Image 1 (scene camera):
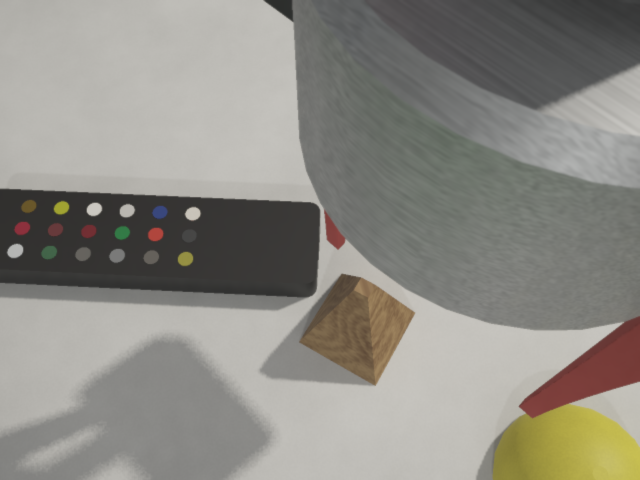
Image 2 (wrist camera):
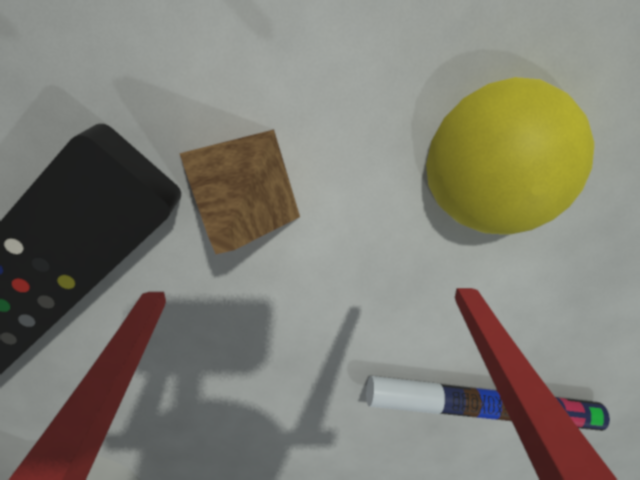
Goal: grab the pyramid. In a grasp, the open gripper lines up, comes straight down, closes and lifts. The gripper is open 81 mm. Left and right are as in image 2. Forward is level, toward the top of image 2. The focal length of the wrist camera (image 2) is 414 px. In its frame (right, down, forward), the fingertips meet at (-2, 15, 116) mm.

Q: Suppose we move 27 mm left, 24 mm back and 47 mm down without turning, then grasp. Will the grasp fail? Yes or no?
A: Yes
